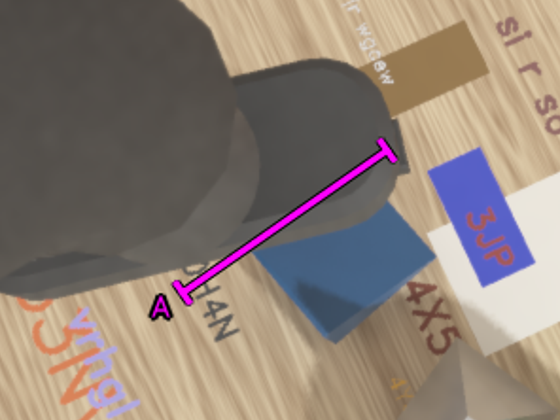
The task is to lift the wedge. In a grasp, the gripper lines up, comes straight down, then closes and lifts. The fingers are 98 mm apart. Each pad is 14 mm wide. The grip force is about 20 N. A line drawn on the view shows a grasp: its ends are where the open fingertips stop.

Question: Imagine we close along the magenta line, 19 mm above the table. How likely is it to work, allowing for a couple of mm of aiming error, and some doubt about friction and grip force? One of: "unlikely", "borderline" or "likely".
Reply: unlikely
